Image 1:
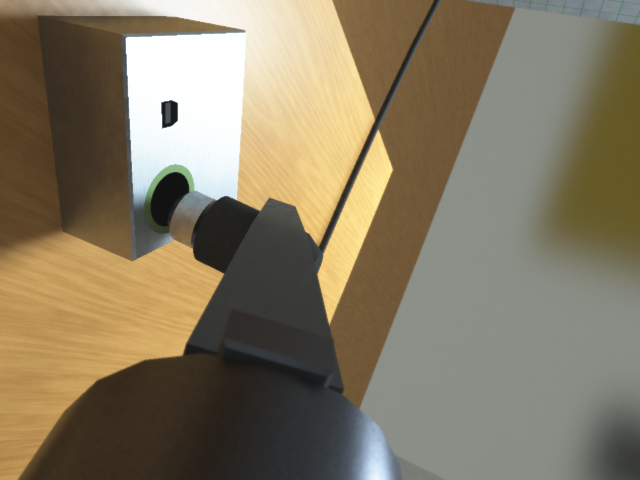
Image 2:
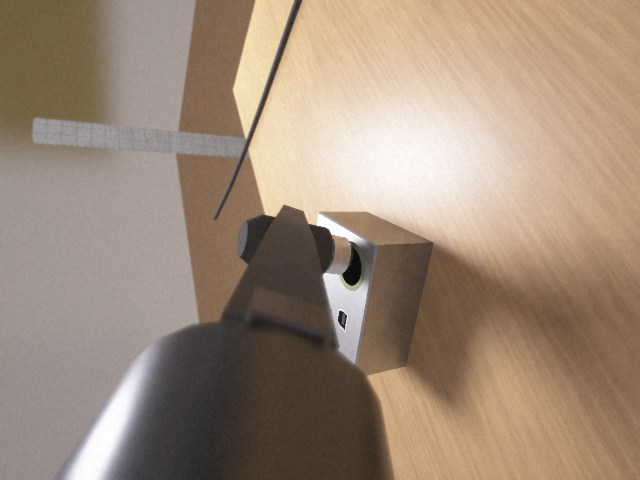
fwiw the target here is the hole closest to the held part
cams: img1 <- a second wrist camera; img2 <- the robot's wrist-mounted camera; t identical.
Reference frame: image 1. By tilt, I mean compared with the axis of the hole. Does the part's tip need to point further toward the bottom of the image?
Yes
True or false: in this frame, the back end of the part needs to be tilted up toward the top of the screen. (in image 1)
True
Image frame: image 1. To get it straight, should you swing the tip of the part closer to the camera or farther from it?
farther
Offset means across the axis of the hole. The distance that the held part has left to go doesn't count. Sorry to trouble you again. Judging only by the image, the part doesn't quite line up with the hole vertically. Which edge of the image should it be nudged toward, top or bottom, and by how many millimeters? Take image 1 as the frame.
Top, 3.1 mm
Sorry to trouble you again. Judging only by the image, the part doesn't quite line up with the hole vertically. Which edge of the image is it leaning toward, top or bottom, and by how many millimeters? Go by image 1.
Bottom, 3.1 mm
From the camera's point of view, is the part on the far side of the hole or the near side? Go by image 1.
The far side
